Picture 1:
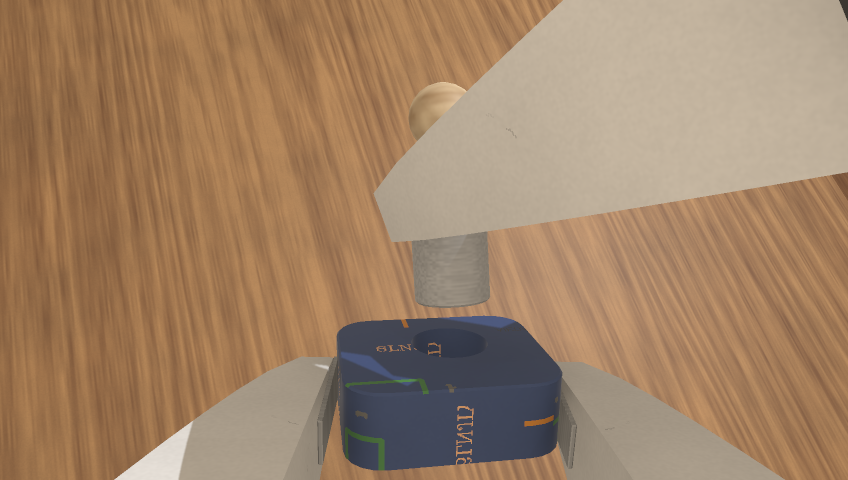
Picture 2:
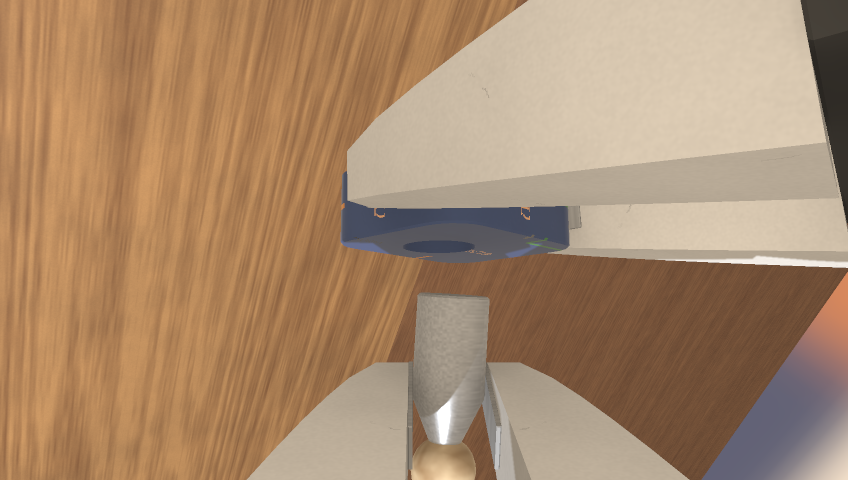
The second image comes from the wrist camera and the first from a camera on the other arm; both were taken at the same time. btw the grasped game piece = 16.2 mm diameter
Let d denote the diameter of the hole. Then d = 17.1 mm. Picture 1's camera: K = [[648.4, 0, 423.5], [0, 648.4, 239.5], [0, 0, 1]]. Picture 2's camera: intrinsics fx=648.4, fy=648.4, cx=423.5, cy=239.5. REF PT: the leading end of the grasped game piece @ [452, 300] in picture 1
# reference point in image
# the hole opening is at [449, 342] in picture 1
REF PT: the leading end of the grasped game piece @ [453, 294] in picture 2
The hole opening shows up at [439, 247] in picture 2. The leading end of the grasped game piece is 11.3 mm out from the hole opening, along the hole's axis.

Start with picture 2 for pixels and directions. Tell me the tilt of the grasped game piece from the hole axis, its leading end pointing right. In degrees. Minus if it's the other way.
3.8
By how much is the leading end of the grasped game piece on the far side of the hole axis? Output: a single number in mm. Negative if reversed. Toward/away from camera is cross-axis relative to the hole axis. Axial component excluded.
-2.3
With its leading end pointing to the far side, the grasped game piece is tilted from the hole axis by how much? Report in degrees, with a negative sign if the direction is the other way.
-7.5
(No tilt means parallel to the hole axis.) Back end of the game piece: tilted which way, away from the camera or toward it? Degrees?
Away from the camera, 7.5°
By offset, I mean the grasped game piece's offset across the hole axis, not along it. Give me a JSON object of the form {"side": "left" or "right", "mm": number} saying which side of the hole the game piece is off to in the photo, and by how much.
{"side": "right", "mm": 3.3}
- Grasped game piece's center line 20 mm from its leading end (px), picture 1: [447, 207]
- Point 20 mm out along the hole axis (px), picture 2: [439, 334]
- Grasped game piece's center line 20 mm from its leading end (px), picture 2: [448, 384]
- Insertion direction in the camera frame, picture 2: [0.00, -0.98, 0.18]
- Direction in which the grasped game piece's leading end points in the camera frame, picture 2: [0.06, -1.00, 0.05]
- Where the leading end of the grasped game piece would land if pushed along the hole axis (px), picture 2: [453, 245]
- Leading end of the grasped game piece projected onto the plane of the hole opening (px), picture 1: [451, 349]
